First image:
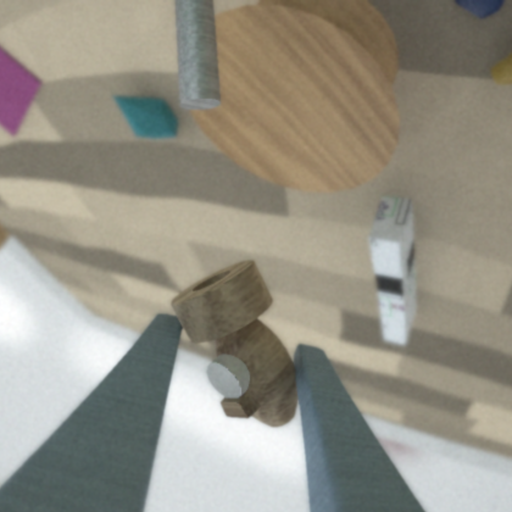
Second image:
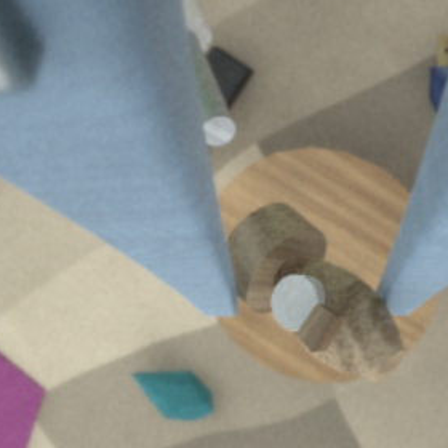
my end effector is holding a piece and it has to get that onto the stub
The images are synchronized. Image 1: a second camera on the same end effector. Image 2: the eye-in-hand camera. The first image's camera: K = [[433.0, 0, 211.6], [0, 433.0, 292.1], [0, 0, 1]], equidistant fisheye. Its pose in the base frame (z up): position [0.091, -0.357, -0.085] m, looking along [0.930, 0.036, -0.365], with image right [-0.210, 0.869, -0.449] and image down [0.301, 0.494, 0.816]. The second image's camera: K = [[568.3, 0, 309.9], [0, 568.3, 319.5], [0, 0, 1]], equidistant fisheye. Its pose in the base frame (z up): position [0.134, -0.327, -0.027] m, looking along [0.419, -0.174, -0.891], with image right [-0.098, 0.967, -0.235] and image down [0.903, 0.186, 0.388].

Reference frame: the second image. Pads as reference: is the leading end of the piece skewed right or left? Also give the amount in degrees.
40 degrees left

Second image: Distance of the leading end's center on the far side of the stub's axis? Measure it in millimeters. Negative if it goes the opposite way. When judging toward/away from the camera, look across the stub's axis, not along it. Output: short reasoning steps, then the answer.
The second image: leading end at (257, 244), stub at (218, 131)
The first image: leading end at (211, 280), stub at (200, 104)
Let g be the gap along the axis, d the offset away from the second image's camera, and s the offset to the right in the second image
s ≈ -0.5 mm
In the second image it looks 20.5 mm out along the axis: 0.57 g + 0.82 d = 20.5
In the first image it looks 31.3 mm out along the axis: 0.96 g + 0.27 d - 0.06 s = 31.3
Solving: g = 31.7 mm, d = 2.9 mm
Answer: 2.9

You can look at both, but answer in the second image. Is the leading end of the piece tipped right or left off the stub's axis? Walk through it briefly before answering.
Leading end at (257, 244)
30 mm back along its center line: (383, 359)
If it were straight, that would be at (313, 391)
The difference has a component of 78.8 px right
At about 6.88 px/mm, that's 78.8 / 6.88 = 11.5 mm
Its rear end leans asin(11.5 / 30) = 23° that way, so its leading end points left
Answer: Left

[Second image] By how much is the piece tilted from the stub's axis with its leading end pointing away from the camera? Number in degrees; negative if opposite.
-7
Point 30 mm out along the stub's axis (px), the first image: (210, 273)
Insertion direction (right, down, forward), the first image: [-0.06, -0.99, -0.15]
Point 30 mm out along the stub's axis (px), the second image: (253, 225)
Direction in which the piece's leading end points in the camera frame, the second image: [-0.66, -0.63, 0.41]
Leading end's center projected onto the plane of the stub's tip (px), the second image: (219, 142)
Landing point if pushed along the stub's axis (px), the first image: (201, 108)

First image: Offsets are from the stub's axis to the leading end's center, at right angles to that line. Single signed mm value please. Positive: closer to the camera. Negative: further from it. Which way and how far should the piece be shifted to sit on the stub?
3.0

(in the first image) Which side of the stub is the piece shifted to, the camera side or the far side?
The far side, 3.0 mm.
